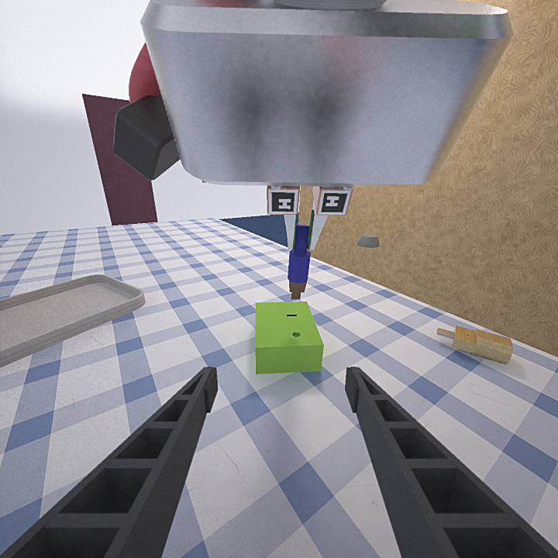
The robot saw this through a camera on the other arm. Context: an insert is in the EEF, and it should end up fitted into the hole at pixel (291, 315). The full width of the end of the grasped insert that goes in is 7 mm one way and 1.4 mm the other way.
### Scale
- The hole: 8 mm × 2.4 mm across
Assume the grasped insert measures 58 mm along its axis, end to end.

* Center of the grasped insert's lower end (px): [295, 299]
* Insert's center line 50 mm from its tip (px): [301, 237]
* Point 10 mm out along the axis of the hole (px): [292, 305]
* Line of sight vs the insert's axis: 57°
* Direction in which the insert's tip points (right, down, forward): [-0.06, 0.88, 0.48]
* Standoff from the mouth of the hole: 22.3 mm
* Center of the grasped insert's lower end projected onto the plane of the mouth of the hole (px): [294, 323]
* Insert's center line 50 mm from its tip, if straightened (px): [298, 235]
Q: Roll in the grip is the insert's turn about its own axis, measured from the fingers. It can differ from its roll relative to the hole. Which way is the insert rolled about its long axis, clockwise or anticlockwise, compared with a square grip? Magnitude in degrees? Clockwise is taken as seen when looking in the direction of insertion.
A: Unclear from this view: probably between 20° clockwise and 31° anticlockwise. A closer look or another angle would help.
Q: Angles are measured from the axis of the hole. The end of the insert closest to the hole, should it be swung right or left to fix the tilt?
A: It should be swung right.
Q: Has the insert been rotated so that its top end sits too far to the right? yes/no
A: yes
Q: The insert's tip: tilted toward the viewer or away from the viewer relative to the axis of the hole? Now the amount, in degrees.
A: Away, 6°
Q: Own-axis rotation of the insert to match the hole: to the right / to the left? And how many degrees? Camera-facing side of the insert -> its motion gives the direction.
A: Unclear from this view: somewhere between 41° left and 11° right. A closer look or another angle would help.
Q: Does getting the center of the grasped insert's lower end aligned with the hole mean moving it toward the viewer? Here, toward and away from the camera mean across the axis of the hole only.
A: No
